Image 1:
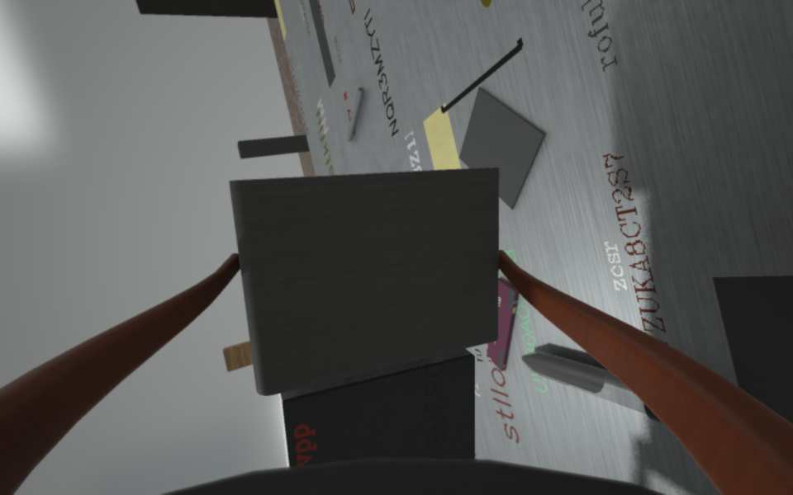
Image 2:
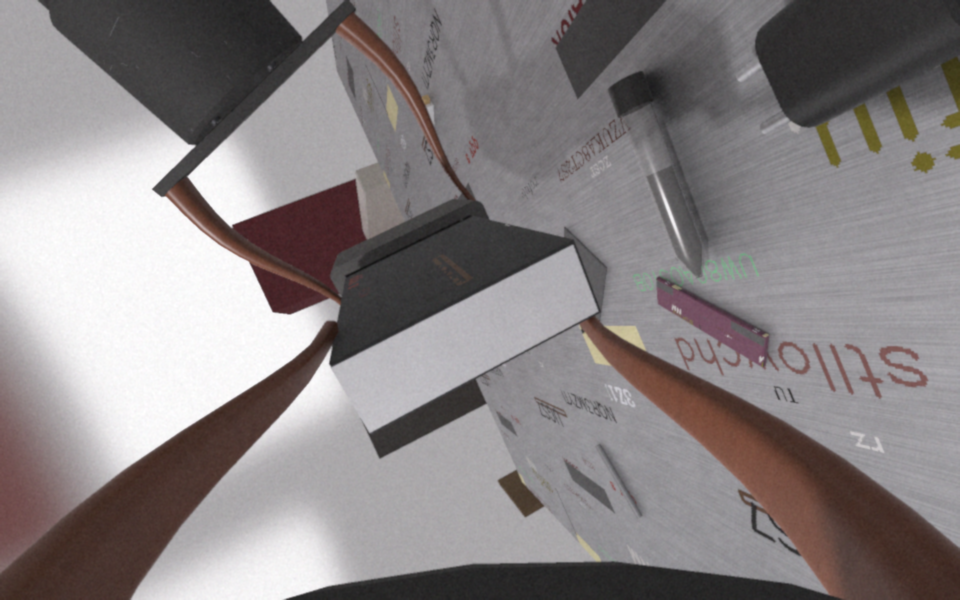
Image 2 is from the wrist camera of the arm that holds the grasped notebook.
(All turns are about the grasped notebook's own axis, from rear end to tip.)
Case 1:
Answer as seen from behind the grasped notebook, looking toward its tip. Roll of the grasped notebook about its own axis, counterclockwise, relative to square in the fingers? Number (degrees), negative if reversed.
22

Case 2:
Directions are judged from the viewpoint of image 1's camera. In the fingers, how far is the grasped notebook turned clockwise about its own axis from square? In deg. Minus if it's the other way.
22

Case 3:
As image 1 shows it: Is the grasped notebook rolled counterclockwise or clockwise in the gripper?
Clockwise

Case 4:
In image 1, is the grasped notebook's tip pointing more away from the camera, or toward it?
Toward
